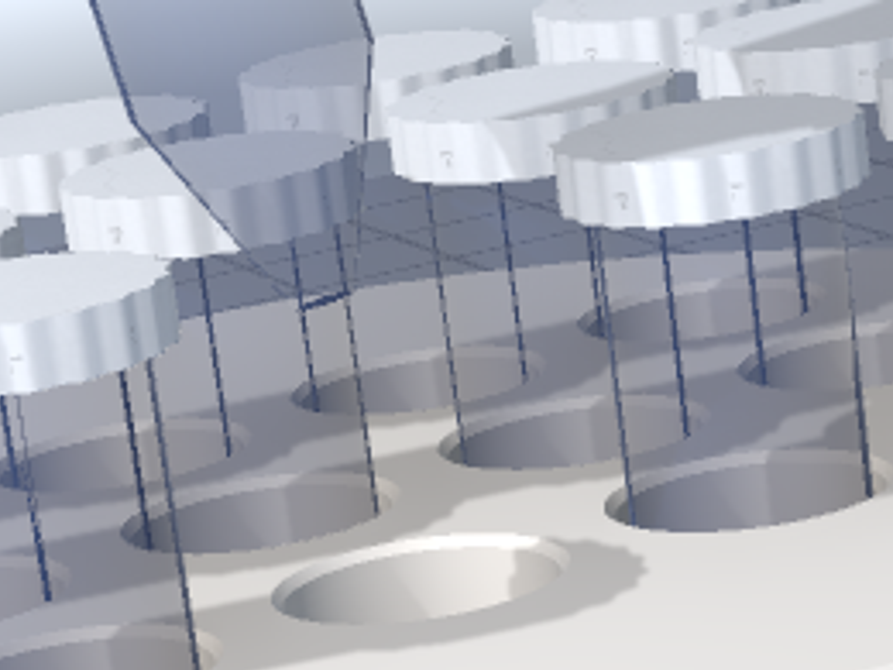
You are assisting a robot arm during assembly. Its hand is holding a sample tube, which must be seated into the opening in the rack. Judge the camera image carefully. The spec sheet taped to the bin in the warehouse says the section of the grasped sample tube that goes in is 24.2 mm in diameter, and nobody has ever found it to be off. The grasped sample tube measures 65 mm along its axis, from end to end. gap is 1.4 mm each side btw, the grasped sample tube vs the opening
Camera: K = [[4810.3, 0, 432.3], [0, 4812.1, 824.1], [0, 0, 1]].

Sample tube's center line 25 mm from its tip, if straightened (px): (287, 39)
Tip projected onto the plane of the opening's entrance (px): (365, 574)
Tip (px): (325, 300)
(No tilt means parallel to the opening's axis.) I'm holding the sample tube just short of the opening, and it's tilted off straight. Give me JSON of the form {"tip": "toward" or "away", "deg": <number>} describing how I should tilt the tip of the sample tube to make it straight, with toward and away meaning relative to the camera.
{"tip": "away", "deg": 5}
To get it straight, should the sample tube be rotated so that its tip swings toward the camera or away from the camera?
Away from the camera
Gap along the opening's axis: 27.3 mm
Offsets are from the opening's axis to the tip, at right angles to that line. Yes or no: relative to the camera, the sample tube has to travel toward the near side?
Yes
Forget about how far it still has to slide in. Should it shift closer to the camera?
Yes
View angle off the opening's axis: 74°
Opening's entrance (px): (420, 577)
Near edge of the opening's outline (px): (426, 616)
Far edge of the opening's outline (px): (414, 541)
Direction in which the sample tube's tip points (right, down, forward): [0.31, 0.92, 0.23]
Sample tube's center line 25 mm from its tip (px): (240, 48)
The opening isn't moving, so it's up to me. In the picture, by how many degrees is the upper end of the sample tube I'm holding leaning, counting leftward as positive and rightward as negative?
10°
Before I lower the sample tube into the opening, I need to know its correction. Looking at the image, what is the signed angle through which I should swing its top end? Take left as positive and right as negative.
-10°
